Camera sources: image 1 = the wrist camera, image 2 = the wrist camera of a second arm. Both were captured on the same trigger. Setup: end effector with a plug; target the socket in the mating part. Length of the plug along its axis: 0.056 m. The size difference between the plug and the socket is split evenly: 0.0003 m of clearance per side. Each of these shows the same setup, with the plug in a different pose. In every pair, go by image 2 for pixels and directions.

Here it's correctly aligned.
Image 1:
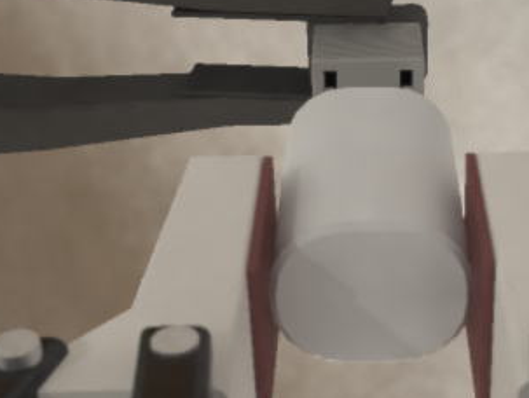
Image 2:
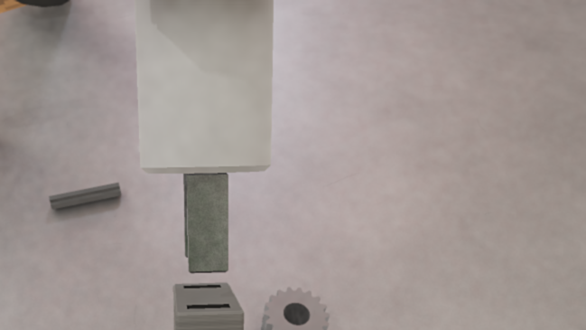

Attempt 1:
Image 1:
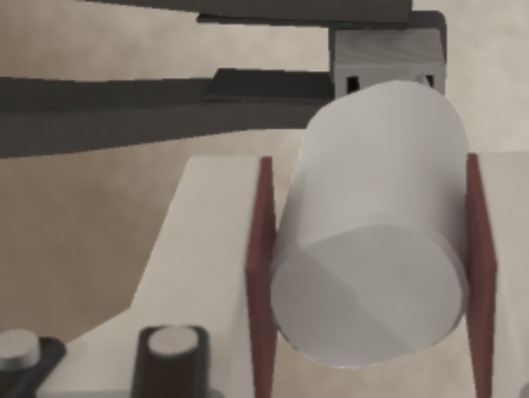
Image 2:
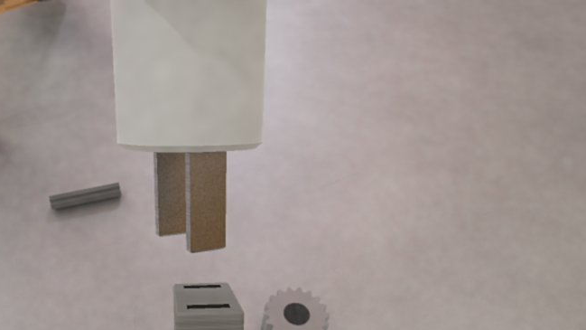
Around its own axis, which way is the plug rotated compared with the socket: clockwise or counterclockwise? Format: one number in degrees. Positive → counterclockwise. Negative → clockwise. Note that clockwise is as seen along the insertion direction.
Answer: 23
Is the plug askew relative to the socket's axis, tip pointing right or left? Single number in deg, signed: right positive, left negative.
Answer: 0
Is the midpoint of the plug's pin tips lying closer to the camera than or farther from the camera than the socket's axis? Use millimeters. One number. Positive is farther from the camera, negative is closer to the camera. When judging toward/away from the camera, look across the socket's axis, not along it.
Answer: -0.2
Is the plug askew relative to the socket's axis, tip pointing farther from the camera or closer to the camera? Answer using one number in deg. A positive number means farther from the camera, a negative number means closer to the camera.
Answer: 5
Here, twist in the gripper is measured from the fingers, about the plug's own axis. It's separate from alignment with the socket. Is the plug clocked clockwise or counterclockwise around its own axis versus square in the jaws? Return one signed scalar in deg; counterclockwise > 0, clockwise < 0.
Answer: 23
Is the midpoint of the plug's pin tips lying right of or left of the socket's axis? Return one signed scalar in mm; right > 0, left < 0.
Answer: -2.7
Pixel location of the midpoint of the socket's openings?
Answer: (205, 295)
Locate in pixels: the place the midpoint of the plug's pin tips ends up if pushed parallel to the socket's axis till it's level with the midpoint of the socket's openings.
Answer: (189, 296)

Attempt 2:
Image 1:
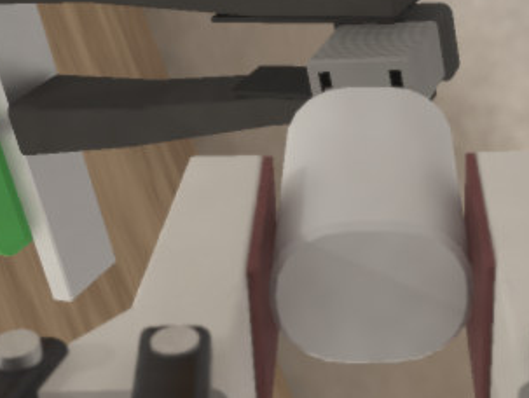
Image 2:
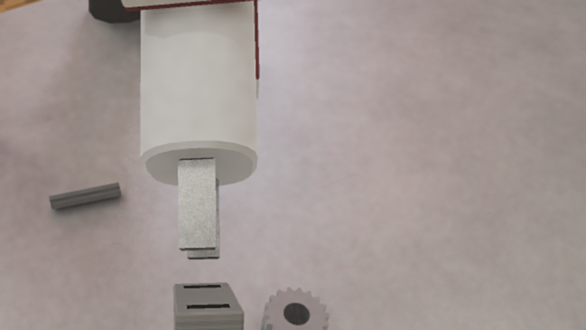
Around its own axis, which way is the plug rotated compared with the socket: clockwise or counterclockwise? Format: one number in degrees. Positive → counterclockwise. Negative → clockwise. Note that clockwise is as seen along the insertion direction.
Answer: -9
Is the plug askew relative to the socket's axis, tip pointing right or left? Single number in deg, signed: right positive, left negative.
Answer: 0
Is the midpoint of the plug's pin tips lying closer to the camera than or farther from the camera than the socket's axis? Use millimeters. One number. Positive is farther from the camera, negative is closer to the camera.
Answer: 3.4
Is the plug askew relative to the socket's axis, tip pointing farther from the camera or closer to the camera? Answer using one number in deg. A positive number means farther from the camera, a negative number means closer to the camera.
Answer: -18
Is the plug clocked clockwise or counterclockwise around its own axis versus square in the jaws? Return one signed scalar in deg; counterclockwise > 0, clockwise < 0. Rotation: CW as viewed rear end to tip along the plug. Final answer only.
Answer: 0
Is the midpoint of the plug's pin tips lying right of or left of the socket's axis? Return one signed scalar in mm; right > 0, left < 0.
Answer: -0.7
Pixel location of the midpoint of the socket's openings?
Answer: (205, 295)
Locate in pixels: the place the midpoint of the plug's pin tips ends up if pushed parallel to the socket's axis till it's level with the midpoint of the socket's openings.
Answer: (201, 290)
